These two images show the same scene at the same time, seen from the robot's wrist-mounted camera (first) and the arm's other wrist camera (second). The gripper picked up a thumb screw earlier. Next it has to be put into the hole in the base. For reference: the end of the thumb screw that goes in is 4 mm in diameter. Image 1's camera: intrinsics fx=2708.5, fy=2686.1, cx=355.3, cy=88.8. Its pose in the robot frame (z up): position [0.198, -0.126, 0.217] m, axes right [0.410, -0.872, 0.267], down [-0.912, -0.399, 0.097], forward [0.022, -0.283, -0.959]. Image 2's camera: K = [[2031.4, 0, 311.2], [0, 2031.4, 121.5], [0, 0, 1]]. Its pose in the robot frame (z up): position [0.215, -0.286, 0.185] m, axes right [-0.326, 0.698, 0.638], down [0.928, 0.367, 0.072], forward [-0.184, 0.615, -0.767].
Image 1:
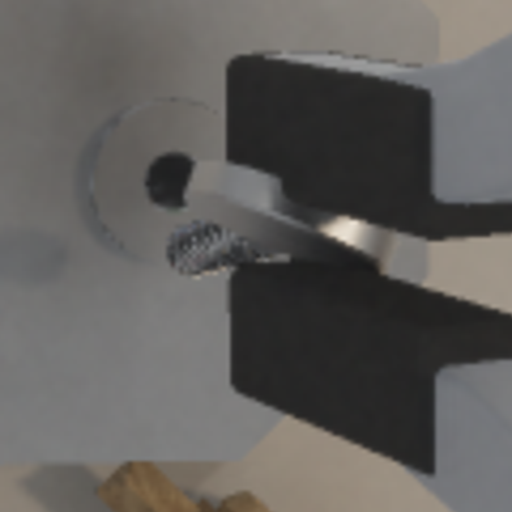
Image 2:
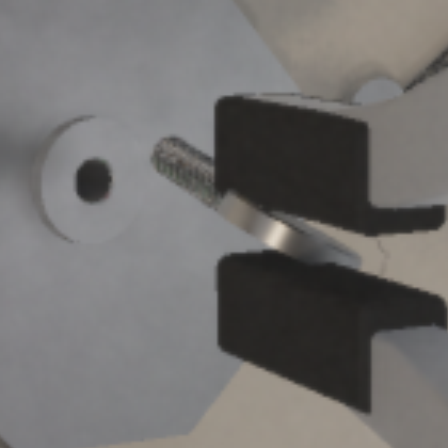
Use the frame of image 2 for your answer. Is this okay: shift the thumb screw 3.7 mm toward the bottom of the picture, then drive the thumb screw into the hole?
Not yet. Swing the thumb screw's tail end 14° toward the top of the picture and 3° away from the viewer, pivoting on its tip. Then make that move, and slide it straight in.
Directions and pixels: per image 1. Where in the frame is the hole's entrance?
(174, 182)
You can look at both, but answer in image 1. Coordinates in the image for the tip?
(191, 250)
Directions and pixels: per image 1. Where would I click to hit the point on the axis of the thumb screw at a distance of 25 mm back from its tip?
(305, 217)
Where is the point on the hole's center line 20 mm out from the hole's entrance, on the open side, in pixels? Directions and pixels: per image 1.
(233, 219)
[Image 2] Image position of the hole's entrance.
(94, 181)
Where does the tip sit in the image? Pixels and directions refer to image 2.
(167, 154)
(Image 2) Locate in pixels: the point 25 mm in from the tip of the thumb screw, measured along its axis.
(310, 247)
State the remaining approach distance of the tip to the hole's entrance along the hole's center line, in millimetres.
11.0 mm
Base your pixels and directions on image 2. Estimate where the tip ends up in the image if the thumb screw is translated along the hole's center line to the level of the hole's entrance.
(103, 144)
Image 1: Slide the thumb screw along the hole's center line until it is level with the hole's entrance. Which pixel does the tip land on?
(161, 228)
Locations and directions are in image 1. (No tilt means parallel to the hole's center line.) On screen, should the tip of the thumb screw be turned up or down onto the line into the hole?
up
